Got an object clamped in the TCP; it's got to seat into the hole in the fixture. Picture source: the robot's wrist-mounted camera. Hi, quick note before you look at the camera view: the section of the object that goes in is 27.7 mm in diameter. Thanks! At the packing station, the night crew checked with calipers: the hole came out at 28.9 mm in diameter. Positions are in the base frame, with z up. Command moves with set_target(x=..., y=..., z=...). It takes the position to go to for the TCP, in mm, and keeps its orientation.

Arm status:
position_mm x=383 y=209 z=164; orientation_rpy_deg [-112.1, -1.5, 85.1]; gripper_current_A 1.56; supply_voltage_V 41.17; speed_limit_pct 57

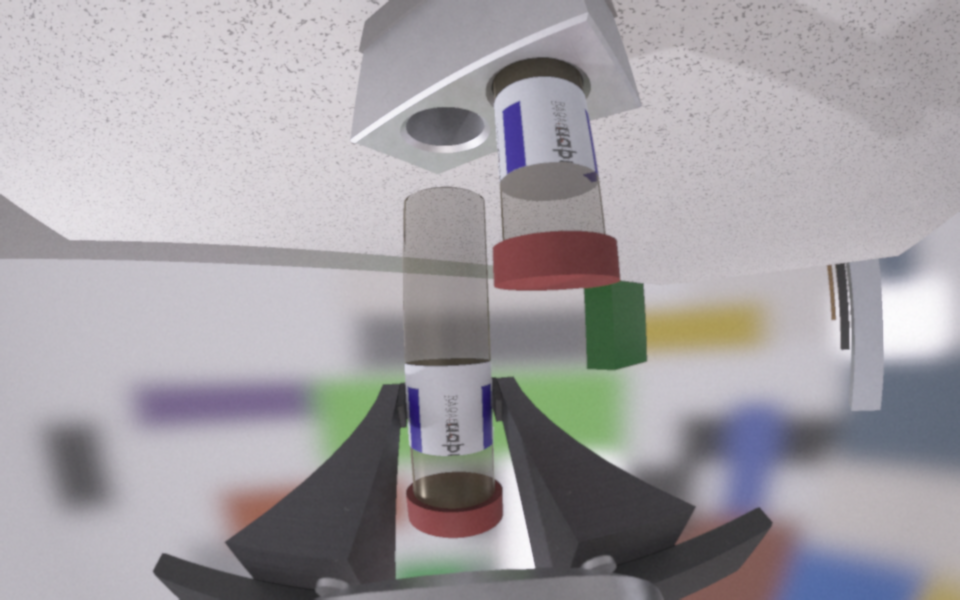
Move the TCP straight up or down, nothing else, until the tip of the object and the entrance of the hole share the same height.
set_target(x=383, y=209, z=136)
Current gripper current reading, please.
1.56 A
